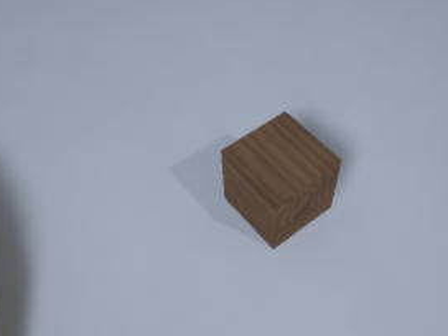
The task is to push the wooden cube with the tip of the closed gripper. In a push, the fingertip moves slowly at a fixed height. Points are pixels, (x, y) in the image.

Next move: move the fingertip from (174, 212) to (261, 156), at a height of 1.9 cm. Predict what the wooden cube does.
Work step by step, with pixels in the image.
In the image, it goes mostly right.
The center of mass is at (279, 180). Projected to the push's height, it's at (280, 169).
The push's line passes above the center of mass.
Pushing right, above the center of mass, turns it clockwise.
Answer: It slides, and turns clockwise by about 30° (seen from above).
